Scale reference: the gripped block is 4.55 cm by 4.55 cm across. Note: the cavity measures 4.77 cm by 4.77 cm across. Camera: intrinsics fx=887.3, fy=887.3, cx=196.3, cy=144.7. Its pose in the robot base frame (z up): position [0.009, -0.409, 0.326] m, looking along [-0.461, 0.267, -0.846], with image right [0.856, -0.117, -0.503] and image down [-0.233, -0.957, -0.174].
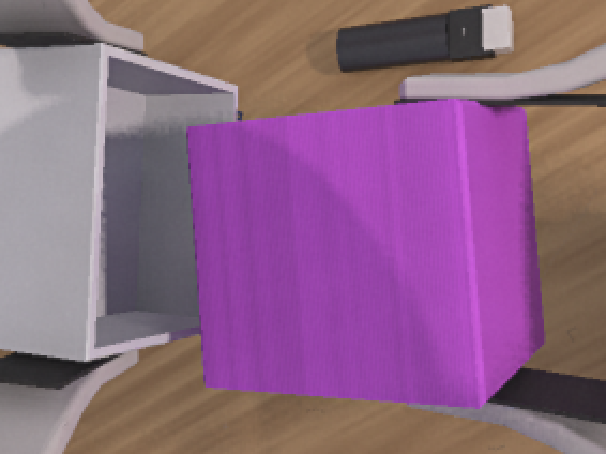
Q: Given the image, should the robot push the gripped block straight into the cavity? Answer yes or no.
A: No. Tilt the gripped block's back end 4° down in the image and 4° away from the camera, pivoting on its leading end. Twist it 5° clockwise, as seen from its back end. Shift the gripped block 0.007 m up in the image and 0.016 m towards the camera. Then guide it straight in.
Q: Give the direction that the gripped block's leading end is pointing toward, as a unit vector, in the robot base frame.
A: [-0.99, 0.16, -0.04]
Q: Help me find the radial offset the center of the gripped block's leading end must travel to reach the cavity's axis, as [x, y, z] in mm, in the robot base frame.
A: [2.0, 5.3, 16.7]
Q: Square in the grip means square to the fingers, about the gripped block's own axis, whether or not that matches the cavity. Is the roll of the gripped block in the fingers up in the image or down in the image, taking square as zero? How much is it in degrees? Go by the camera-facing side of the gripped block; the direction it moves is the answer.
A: 6° up
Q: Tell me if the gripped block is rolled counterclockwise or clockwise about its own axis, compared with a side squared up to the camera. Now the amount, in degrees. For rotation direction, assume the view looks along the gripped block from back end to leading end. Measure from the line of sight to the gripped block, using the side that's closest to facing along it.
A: 5° counterclockwise
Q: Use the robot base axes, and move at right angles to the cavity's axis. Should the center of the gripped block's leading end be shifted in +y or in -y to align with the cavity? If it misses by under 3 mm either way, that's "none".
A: +y
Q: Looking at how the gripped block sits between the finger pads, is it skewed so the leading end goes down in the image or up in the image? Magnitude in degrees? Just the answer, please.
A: 6° down
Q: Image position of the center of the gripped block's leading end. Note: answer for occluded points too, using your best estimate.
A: (254, 243)
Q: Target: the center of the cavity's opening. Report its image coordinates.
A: (174, 203)
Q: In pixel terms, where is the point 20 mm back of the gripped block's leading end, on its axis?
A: (349, 241)
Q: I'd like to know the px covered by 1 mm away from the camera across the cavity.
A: 2.7
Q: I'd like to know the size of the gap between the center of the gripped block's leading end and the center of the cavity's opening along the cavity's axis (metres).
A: 0.009
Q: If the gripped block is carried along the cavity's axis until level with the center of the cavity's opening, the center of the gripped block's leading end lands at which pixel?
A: (212, 240)
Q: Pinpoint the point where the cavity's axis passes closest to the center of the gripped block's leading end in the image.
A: (218, 205)
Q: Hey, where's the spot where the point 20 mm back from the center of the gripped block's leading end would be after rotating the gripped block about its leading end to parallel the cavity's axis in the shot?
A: (351, 249)
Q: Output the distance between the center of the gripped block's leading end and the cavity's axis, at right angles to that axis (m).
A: 0.018
